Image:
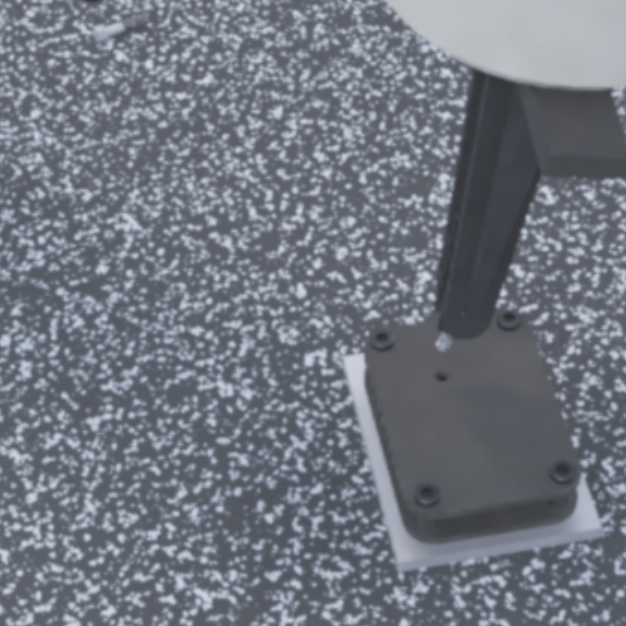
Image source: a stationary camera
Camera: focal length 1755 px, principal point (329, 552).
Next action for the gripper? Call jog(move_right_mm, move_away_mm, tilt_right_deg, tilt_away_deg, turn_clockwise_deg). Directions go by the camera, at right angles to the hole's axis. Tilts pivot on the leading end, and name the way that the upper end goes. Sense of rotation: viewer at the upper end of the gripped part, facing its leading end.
jog(0.7, 2.0, -22, 0, 0)
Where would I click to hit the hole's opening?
(442, 375)
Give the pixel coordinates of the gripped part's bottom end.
(441, 346)
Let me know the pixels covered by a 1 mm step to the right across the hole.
3.9
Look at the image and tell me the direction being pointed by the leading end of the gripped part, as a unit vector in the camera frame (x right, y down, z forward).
[-0.35, 0.53, 0.77]
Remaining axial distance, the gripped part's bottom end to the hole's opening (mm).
13 mm
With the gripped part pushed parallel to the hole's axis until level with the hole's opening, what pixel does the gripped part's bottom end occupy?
(439, 380)
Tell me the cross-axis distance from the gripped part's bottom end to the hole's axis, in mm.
2
